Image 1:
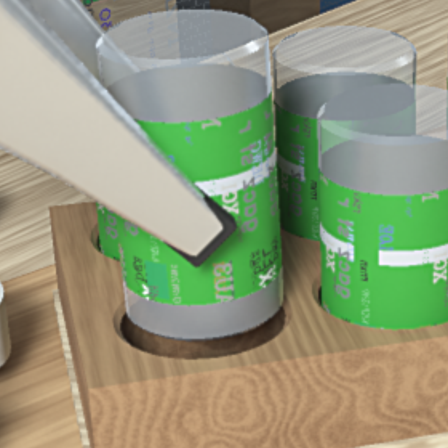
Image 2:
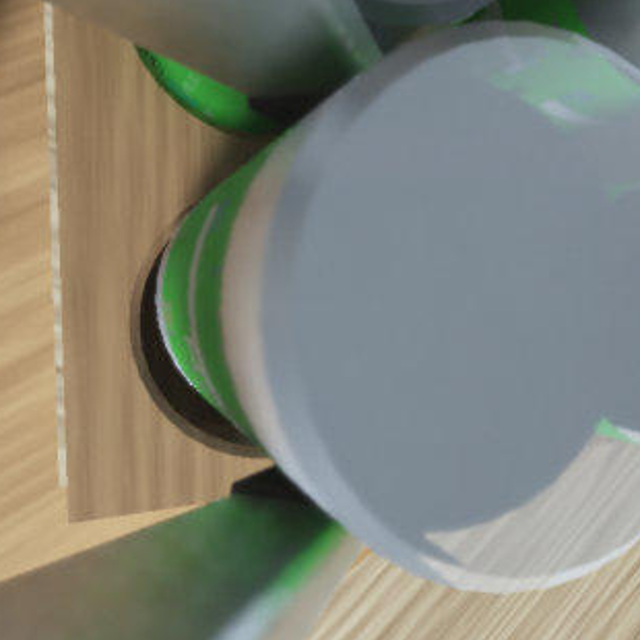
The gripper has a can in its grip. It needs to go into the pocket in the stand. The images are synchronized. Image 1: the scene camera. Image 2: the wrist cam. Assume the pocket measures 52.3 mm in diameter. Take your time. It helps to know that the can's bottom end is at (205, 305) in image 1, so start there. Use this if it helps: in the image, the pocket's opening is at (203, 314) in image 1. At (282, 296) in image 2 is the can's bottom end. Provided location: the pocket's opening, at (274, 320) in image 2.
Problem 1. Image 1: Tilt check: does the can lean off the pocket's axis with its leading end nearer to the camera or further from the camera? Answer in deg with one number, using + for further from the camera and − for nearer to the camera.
0
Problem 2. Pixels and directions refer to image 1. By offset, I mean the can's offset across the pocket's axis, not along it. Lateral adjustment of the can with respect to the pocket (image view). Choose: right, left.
Left
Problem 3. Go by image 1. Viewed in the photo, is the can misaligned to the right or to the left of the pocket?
Right
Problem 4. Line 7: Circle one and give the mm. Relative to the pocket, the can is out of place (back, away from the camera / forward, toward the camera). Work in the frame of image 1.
Back, away from the camera, 5.0 mm
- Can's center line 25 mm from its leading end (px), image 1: (199, 234)
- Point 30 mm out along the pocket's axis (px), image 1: (197, 228)
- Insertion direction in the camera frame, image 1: [0.00, 0.90, 0.44]
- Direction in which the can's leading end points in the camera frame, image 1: [0.02, 0.89, 0.45]
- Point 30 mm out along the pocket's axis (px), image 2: (322, 327)
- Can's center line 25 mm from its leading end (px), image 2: (319, 297)
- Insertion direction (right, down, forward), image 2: [-0.40, 0.01, 0.92]
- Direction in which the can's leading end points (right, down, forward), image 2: [-0.38, 0.00, 0.93]
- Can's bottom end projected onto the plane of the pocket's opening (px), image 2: (281, 296)
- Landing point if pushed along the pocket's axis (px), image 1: (205, 306)
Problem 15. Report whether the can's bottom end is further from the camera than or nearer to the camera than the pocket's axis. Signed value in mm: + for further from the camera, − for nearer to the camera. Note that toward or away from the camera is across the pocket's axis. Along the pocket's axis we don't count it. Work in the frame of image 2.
+1.1
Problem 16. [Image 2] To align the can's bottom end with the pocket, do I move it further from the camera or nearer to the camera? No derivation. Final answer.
Nearer
